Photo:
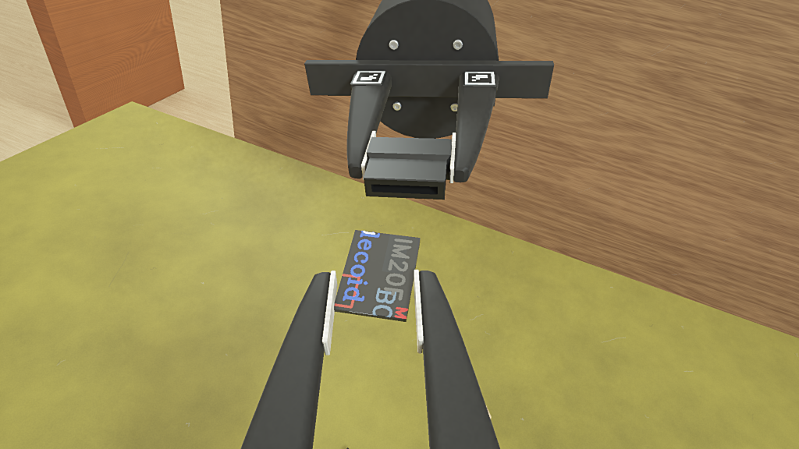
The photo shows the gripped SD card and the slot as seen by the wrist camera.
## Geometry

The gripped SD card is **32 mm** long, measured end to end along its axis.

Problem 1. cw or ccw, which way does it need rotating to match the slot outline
ccw
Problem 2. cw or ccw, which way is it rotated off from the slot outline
cw
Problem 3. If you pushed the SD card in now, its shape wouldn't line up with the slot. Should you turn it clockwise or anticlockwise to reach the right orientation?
Turn it anticlockwise.
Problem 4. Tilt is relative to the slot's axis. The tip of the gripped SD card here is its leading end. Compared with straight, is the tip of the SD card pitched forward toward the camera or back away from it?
The tip is pitched forward toward the camera.
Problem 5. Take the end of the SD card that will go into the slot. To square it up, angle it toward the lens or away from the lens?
Away from the lens
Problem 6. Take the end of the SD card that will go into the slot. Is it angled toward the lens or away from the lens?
Toward the lens
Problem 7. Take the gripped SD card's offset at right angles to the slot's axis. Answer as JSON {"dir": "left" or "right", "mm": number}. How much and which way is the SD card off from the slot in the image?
{"dir": "left", "mm": 2.7}
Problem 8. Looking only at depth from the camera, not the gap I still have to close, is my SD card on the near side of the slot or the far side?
It's on the far side.
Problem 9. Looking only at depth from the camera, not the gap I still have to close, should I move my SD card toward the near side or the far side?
Toward the near side.
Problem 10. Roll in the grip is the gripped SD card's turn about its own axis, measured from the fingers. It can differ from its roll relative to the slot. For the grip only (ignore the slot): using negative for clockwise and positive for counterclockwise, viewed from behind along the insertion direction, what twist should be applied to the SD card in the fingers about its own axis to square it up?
-2°
